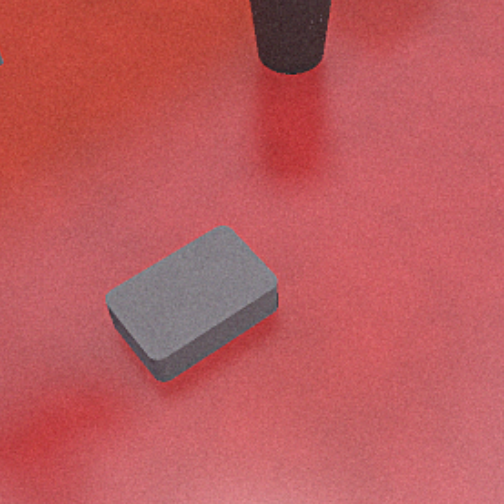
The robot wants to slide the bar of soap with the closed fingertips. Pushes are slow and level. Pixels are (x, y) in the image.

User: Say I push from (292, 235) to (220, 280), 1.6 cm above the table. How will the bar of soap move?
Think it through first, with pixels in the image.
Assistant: In the image, it goes mostly left.
The center of mass is at (194, 301).
The push's line passes through the center of mass.
Pushing left, through the center of mass, slides it with almost no turn.
Answer: It slides along with almost no turn.
